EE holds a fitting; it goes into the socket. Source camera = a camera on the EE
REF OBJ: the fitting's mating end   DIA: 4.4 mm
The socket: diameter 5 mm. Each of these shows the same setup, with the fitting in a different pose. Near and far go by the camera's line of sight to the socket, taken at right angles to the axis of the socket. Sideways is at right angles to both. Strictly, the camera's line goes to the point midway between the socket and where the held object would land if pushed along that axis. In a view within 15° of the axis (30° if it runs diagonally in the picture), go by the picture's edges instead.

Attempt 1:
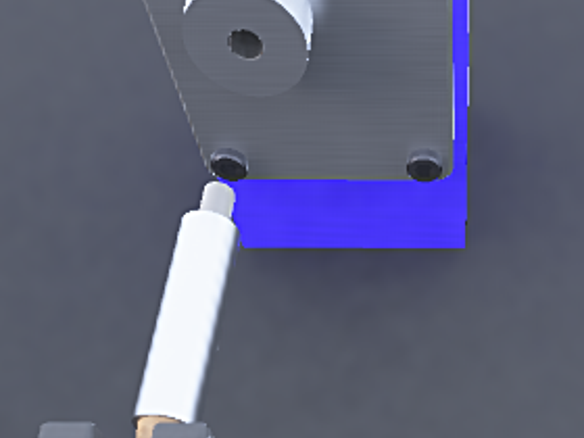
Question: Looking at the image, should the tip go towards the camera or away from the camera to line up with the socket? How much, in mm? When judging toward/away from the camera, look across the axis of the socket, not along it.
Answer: 3.7 mm towards

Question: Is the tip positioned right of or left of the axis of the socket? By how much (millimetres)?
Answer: 0.2 mm left
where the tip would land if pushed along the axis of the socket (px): (241, 64)

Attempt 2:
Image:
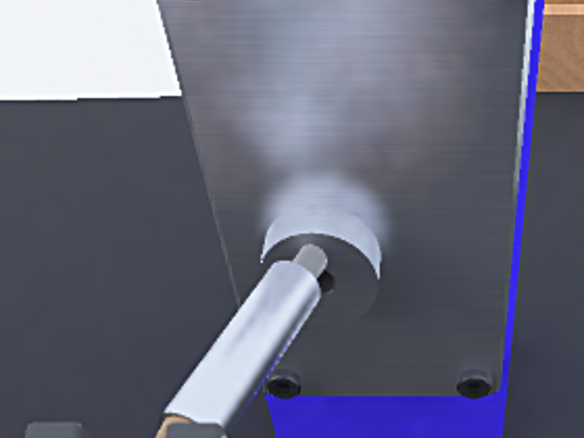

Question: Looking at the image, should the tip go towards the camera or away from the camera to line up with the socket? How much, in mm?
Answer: 5.8 mm away

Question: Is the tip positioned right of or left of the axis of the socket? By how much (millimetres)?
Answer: 1.2 mm left
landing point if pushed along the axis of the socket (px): (315, 252)

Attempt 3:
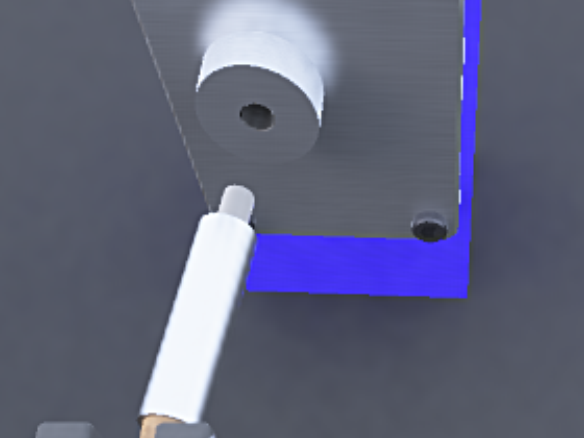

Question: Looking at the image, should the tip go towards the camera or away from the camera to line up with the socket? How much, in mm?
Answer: 1.6 mm away

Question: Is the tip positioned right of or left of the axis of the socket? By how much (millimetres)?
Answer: 0.6 mm left
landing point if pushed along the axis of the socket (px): (255, 108)

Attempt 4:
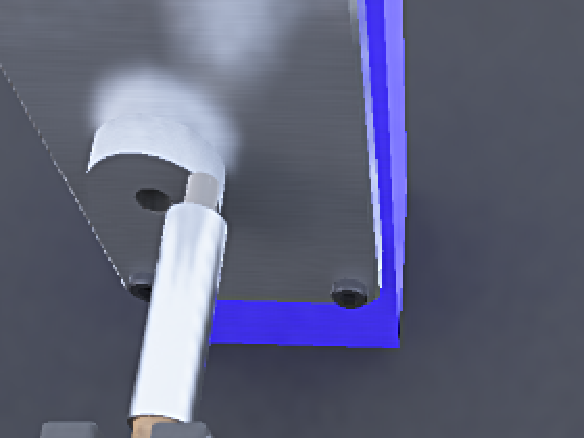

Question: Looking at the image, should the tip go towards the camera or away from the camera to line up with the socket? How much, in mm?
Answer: 7.4 mm away

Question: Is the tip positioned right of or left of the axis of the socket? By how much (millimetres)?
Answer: 6.3 mm right
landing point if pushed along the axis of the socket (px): (204, 180)

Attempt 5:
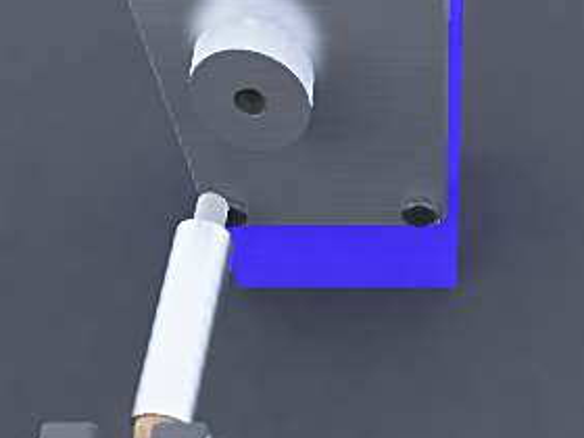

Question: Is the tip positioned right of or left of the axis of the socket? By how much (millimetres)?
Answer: 3.3 mm left
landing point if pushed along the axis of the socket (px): (228, 99)

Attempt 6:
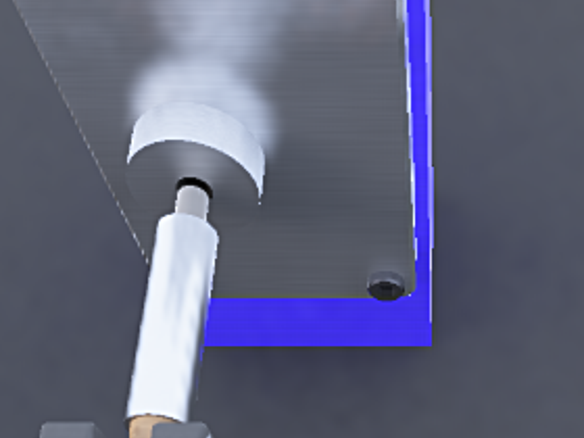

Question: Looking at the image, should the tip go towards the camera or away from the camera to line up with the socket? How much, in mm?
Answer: 0.0 mm

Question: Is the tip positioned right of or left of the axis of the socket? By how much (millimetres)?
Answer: 0.0 mm
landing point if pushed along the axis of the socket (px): (194, 190)

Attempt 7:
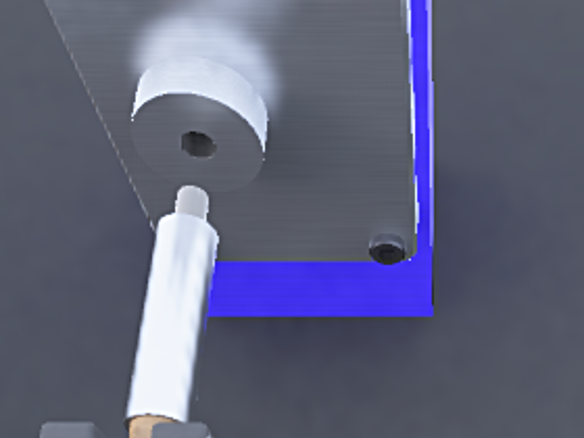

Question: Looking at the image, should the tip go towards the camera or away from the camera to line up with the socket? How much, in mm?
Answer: 1.4 mm towards

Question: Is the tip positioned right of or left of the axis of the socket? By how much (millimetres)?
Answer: 0.4 mm right
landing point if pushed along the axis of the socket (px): (199, 153)
